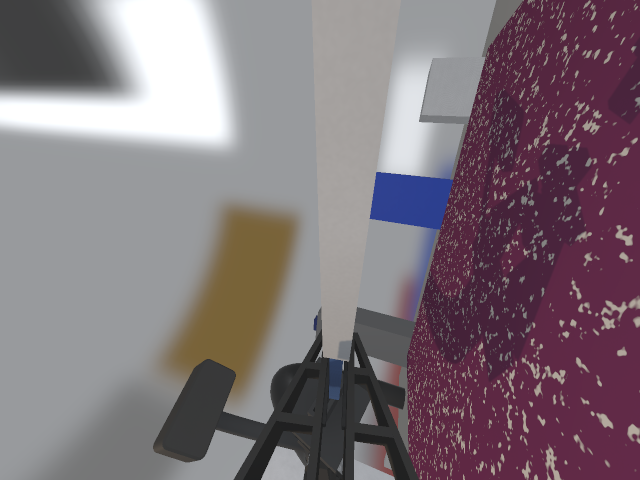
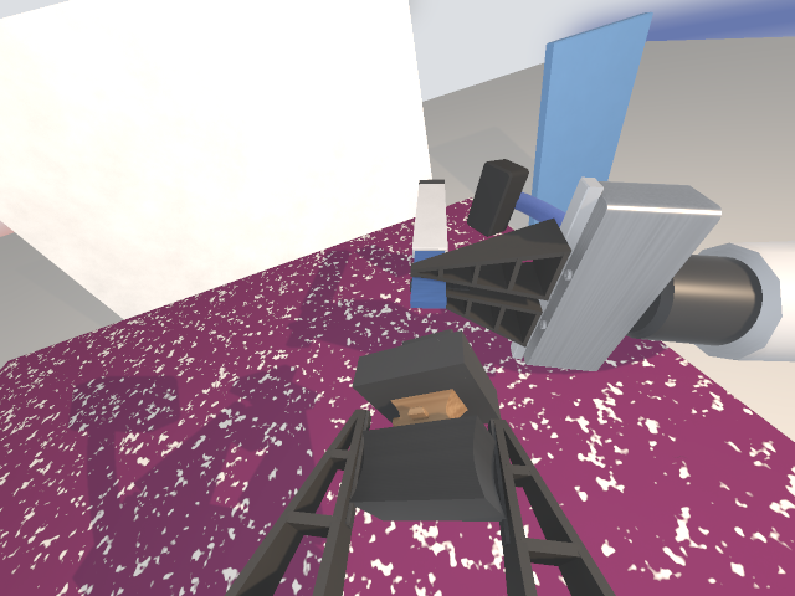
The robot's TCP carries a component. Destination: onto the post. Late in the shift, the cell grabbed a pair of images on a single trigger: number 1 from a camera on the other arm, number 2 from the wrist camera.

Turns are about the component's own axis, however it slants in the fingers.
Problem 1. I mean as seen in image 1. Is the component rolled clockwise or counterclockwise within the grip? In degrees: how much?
clockwise, 25°

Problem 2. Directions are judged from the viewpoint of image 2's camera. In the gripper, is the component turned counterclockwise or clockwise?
counterclockwise
